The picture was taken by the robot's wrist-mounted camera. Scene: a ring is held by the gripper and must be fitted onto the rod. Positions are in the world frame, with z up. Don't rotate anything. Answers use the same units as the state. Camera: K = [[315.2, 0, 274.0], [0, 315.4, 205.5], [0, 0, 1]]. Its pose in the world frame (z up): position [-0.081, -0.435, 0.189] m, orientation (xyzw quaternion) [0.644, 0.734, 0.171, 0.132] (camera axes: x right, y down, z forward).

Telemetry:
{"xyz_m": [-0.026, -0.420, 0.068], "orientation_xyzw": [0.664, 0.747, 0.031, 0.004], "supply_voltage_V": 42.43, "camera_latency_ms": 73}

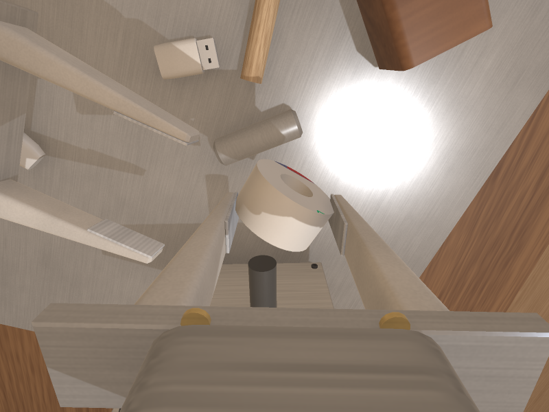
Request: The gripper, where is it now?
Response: [-0.026, -0.420, 0.068]

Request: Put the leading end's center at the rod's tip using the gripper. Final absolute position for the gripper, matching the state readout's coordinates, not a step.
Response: [-0.006, -0.422, 0.070]
